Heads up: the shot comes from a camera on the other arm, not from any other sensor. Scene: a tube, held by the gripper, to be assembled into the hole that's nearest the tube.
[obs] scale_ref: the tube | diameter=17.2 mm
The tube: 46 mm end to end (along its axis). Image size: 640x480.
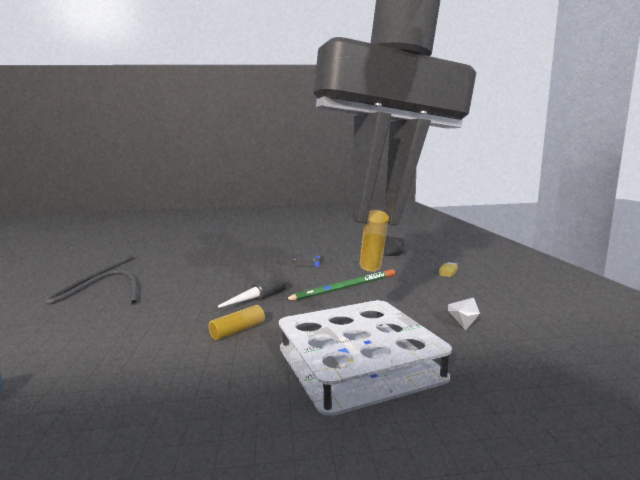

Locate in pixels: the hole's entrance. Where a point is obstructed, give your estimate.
[371, 313]

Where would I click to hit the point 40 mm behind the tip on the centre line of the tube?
[376, 223]

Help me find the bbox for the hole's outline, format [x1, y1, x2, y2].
[359, 308, 384, 318]

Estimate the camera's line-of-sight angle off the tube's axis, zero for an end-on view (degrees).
51.6°

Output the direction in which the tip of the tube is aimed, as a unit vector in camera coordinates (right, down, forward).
[-0.03, 0.81, 0.58]

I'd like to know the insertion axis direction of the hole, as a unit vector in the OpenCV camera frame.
[0.02, 0.97, 0.24]

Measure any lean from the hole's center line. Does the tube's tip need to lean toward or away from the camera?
It needs to lean toward the camera.

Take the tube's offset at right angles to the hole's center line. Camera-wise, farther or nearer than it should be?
Farther

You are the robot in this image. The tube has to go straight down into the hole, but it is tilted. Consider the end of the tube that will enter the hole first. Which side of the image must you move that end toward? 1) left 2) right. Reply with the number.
2

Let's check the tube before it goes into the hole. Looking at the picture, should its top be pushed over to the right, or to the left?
Left
